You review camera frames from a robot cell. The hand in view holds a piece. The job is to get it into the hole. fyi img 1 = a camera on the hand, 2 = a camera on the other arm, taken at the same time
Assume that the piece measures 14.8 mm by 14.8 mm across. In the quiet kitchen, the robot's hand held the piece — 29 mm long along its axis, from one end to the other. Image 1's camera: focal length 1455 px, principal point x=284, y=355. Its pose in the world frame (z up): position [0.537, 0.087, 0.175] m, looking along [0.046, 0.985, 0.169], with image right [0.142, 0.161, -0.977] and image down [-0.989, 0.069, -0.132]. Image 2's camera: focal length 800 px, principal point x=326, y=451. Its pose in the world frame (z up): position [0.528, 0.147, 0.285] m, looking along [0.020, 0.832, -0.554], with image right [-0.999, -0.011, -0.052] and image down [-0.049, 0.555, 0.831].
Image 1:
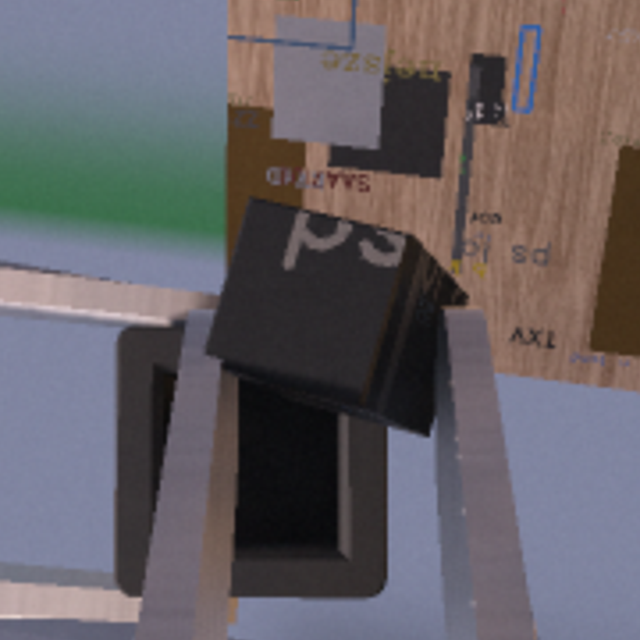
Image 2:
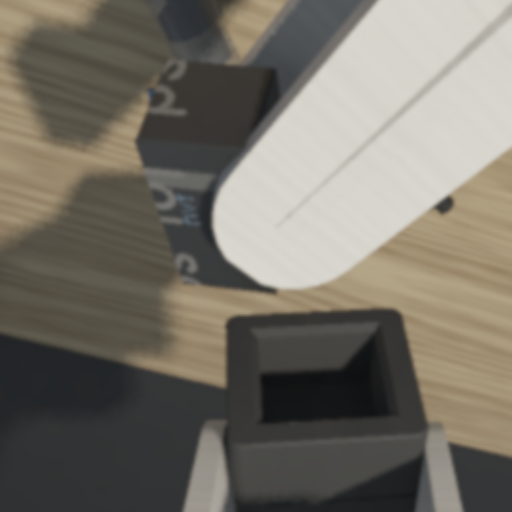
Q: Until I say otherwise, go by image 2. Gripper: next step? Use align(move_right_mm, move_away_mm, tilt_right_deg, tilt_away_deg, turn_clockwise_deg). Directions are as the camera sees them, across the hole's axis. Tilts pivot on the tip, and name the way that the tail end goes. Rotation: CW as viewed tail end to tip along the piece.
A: align(12.0, -13.7, 5, 15, -16)
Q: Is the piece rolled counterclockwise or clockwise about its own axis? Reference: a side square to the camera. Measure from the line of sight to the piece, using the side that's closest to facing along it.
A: clockwise
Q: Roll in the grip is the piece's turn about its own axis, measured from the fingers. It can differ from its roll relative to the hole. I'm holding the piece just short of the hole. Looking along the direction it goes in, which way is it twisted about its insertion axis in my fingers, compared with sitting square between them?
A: Clockwise
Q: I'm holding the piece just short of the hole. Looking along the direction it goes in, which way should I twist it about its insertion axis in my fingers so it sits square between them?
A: Counterclockwise
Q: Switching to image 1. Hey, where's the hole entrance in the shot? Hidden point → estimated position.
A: x=250, y=460
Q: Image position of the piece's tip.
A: x=380, y=349
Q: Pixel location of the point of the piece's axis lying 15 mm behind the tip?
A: x=344, y=325
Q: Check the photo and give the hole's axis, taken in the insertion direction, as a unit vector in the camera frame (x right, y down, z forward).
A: [0.04, 0.06, 1.00]
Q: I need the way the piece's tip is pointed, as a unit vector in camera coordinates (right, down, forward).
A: [0.29, 0.14, 0.95]
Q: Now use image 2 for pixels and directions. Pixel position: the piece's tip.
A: x=240, y=252
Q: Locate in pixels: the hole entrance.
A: x=321, y=370
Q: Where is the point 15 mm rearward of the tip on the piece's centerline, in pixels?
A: x=224, y=182
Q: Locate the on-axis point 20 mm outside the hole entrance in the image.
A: x=322, y=266
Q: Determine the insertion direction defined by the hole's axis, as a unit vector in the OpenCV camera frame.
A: [-0.01, 0.65, 0.76]
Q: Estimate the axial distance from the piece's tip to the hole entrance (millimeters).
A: 13 mm
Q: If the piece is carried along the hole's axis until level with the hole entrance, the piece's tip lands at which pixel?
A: x=246, y=316
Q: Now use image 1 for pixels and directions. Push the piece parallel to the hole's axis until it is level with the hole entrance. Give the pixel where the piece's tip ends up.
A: x=377, y=356
